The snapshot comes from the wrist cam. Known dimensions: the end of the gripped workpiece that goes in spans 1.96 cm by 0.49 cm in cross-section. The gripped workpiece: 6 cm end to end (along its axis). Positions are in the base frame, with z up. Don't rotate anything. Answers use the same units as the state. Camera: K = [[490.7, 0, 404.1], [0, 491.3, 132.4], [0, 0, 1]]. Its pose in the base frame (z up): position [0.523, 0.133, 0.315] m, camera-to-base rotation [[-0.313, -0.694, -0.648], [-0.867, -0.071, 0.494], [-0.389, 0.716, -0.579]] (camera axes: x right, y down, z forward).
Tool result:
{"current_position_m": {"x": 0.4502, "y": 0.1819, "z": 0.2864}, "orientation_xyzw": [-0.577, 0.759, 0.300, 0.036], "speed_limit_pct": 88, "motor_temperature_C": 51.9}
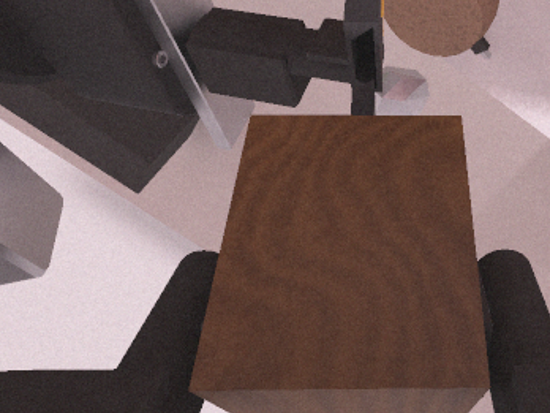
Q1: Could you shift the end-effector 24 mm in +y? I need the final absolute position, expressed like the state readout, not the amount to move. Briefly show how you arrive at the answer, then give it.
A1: Now at {"x": 0.4502, "y": 0.1819, "z": 0.2864}
Move by {"x": 0.0000, "y": 0.0240, "z": 0.0000}
x: 0.4502 + 0.0000 = 0.4502
y: 0.1819 + 0.0240 = 0.2059
z: 0.2864 + 0.0000 = 0.2864
Answer: {"x": 0.4502, "y": 0.2059, "z": 0.2864}
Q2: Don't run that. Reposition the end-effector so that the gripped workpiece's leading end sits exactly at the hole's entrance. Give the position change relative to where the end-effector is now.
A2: {"x": 0.0054, "y": 0.0030, "z": -0.0100}
